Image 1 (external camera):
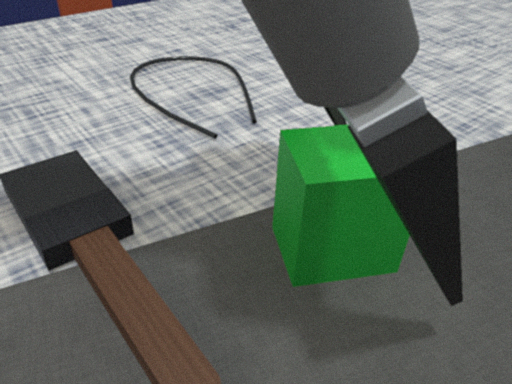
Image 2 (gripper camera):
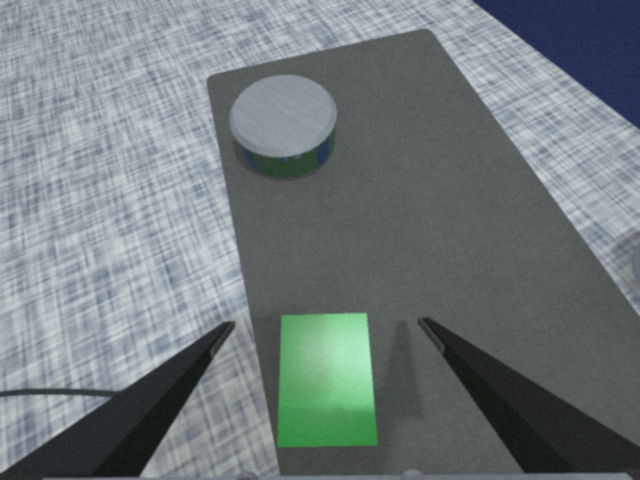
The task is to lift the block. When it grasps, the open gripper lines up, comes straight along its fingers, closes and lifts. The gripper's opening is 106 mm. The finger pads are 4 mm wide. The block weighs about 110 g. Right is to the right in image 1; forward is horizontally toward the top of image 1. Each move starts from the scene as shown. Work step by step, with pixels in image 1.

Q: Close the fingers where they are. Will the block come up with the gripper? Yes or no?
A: Open fingertips: (350, 144) and (449, 292)
Their height above the table: 26 mm
Way in: clear.
The fingers overlap it by 38 mm from their tips.
Width at the pads: 39 mm
Once gripped, the pads press on it head-on.
Weight: about 110 g
Center of mass: (340, 203)
The pads can hold that.
Answer: Yes

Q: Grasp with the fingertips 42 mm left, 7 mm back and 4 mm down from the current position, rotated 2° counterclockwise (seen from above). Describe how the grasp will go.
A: Open fingertips: (271, 155) and (344, 312)
Their height above the table: 22 mm
Way in: clear.
The fingers overlap it by 19 mm from their tips.
Width at the pads: 39 mm
Once gripped, the pads press on it head-on.
Weight: about 110 g
Center of mass: (340, 203)
The pads can hold that.
Answer: It's held firmly, and lifts cleanly.

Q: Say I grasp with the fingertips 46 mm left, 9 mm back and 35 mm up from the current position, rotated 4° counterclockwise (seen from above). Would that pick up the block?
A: Open fingertips: (264, 90) and (358, 237)
Their height above the table: 61 mm
Way in: clear.
Between the pads: nothing. They close 3 mm short of it.
Answer: No
